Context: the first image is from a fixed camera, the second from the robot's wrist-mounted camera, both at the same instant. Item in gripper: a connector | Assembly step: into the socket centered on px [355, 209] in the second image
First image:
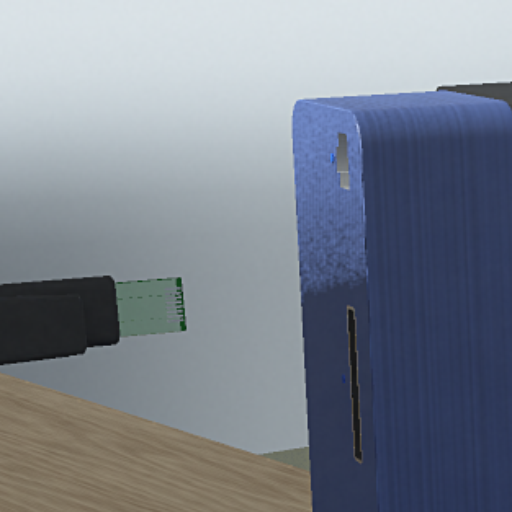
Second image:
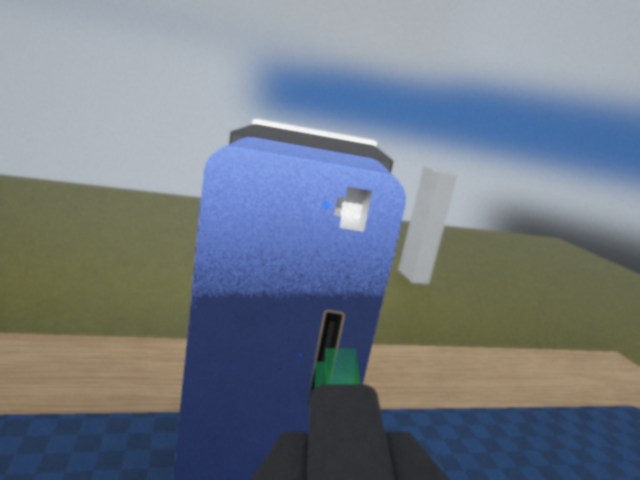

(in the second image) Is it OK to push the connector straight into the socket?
No. Roll the connector 10.0° clockwise, as seen from its tail end. Shift the connector 10.4 mm right and 26.9 mm closer to the camera. Then slide it straight in.
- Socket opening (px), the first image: (343, 161)
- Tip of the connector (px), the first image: (181, 304)
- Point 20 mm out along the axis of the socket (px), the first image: (255, 167)
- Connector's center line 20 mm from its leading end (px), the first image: (89, 312)
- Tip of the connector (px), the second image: (340, 371)
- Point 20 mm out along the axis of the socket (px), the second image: (361, 228)
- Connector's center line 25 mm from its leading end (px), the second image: (346, 453)
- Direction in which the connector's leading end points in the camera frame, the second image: [0.00, -0.29, 0.96]
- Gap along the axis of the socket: 38.0 mm
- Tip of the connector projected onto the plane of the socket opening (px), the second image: (334, 300)
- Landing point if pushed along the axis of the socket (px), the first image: (349, 290)
